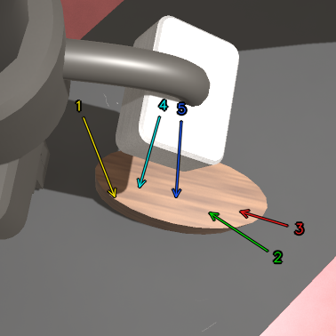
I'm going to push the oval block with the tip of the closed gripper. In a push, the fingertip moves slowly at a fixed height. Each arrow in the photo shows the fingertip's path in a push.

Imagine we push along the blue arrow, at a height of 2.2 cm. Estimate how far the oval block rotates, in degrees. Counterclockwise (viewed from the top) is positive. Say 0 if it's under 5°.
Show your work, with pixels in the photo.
The push goes from [181, 121] to [176, 196].
In the photo, it goes mostly down.
The center of mass is at [175, 193].
The push's line passes through the center of mass.
Pushing down, through the center of mass, slides it with almost no turn.
Answer: 0
